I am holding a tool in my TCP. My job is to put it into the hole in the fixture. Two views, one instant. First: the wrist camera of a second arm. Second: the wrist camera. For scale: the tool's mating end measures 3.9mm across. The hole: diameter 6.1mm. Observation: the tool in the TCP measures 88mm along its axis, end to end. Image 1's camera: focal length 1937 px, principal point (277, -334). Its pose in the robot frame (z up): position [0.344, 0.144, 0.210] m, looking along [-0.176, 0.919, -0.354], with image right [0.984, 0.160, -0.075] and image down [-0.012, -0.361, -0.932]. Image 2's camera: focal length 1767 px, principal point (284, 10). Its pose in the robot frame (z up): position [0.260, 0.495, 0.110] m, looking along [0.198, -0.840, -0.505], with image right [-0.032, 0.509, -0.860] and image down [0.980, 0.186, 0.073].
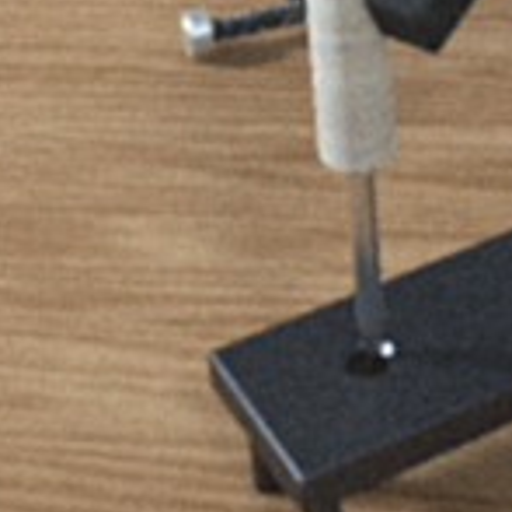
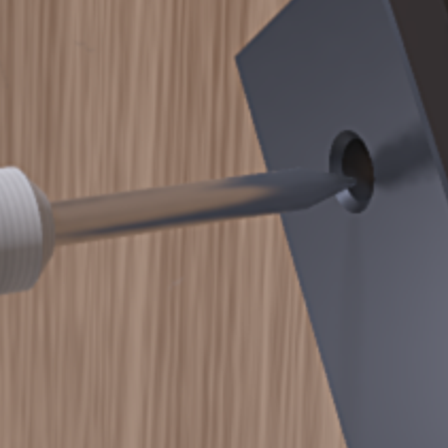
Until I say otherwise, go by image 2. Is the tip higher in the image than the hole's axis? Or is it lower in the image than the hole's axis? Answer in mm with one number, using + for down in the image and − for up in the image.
+0.9

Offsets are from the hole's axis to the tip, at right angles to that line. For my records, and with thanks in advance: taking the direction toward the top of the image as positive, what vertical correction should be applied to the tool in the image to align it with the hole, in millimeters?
+0.9 mm

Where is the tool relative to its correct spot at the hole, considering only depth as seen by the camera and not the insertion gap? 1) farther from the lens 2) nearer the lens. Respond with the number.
2

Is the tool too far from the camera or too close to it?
Too close to the camera, by 0.7 mm.

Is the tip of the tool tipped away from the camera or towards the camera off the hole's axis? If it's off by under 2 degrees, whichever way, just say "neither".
neither

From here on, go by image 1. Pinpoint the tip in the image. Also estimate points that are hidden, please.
(373, 352)

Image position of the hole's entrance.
(367, 358)

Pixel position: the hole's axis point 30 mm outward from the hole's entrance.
(355, 178)

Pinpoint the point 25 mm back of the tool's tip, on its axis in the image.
(361, 203)

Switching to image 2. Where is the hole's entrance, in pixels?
(351, 171)

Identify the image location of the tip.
(355, 181)

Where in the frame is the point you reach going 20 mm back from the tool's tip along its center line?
(164, 208)

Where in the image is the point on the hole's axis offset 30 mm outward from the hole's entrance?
(55, 213)

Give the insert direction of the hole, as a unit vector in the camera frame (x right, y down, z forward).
[0.86, -0.07, 0.51]

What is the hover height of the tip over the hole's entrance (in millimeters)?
0.2

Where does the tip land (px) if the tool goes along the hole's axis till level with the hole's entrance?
(356, 181)

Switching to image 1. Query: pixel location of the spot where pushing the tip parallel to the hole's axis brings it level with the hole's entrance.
(373, 353)
